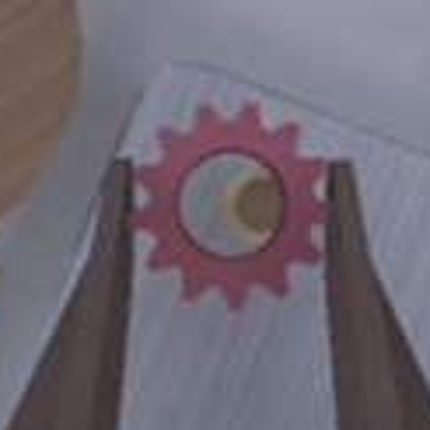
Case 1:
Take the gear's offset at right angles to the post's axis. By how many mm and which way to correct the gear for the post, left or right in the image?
4.9 mm right
